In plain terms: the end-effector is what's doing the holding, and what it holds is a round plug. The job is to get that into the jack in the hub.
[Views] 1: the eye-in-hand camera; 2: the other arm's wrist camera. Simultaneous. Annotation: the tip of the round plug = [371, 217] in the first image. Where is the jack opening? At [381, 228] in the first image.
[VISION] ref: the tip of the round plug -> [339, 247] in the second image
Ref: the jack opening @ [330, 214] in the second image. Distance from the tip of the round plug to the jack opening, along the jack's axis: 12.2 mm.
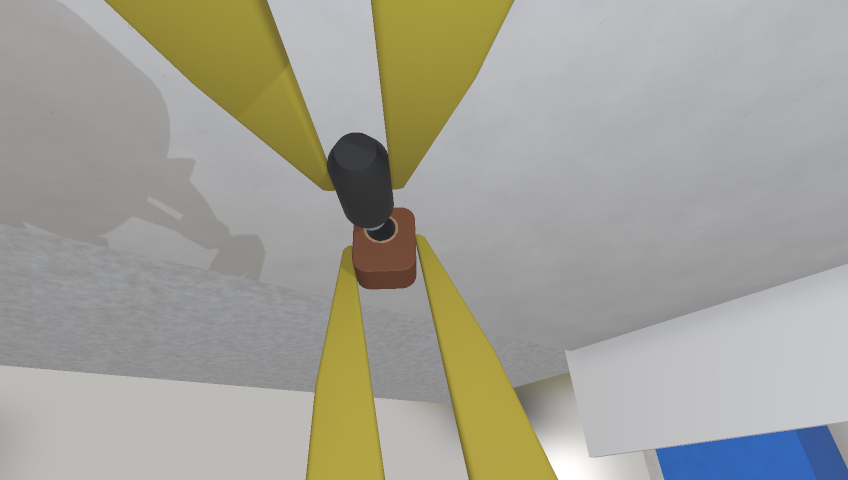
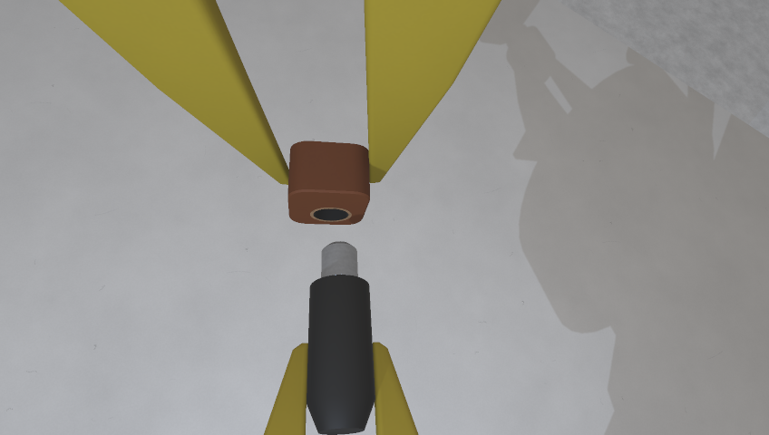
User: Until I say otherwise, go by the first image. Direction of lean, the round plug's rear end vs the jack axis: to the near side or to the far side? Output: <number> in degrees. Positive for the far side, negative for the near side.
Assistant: -13
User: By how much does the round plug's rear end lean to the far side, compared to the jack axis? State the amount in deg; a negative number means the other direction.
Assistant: -13
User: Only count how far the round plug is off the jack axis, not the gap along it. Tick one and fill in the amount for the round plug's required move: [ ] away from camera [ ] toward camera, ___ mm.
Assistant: Away from camera, 2 mm
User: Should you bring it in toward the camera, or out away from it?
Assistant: Out away from it
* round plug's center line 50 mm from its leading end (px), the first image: [356, 156]
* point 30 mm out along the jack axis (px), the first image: [375, 183]
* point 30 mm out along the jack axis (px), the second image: [329, 304]
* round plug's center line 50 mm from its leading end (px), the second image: [341, 416]
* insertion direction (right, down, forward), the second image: [-0.03, -0.94, 0.35]
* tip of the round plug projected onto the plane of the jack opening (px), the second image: [339, 212]
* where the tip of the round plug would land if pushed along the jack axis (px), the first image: [374, 234]
